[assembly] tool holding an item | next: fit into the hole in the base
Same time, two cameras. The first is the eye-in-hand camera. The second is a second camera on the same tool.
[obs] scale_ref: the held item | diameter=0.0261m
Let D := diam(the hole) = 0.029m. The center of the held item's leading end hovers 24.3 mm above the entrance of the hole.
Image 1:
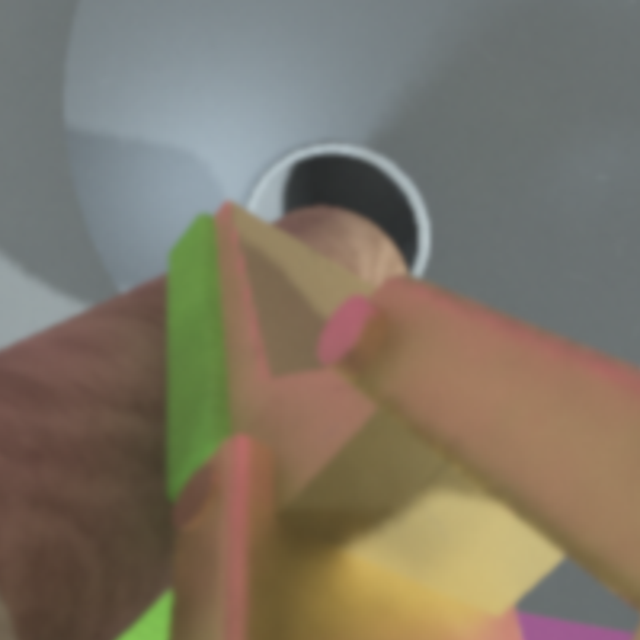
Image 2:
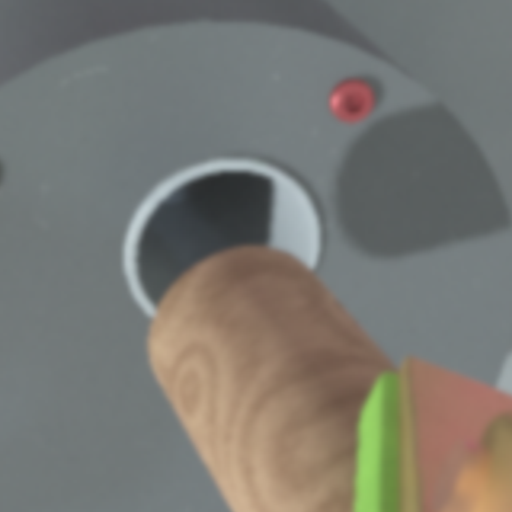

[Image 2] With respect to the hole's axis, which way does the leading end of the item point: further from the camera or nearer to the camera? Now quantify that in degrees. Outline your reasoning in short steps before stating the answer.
Leading end at [239, 330]
30 mm back along its center line: [332, 461]
If it were straight, that would be at [303, 465]
The difference has a component of 10.4 px further from the camera
At about 6.21 px/mm, that's 10.4 / 6.21 = 1.7 mm
Its tail end leans asin(1.7 / 30) = 3° that way, so its leading end points nearer to the camera
Answer: nearer, 3 deg
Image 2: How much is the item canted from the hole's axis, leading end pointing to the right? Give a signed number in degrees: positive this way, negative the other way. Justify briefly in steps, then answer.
Leading end at [239, 330]
30 mm back along its center line: [332, 461]
If it were straight, that would be at [303, 465]
The difference has a component of 27.4 px to the right
At about 8.56 px/mm, that's 27.4 / 8.56 = 3.2 mm
Its tail end leans asin(3.2 / 30) = 6° that way, so its leading end points to the left
Answer: -6
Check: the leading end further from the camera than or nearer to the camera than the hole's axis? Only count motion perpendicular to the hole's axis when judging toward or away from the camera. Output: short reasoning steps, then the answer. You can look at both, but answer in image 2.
Image 2: leading end at [239, 330], hole at [225, 253]
Image 1: leading end at [324, 294], hole at [333, 237]
Let g be the gap along the axis, d the offset away from image 2's camera, and s the offset to the right in image 2
s ≈ -3.1 mm
In image 2 it looks 10.3 mm out along the axis: 0.52 g + 0.85 d + 0.01 s = 10.3
In image 1 it looks 7.4 mm out along the axis: 0.3 g - 0.71 d + 0.64 s = 7.4
Solving: g = 24.5 mm, d = -2.9 mm
Answer: nearer
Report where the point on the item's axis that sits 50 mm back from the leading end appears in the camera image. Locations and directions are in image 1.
[176, 404]
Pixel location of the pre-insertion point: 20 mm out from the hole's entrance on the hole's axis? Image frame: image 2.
[258, 318]
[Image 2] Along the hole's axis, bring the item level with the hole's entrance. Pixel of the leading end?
[201, 248]
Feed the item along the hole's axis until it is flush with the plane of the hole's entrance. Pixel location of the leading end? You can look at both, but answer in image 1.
[353, 252]
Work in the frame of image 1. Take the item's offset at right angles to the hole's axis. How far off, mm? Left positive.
-3.4 mm
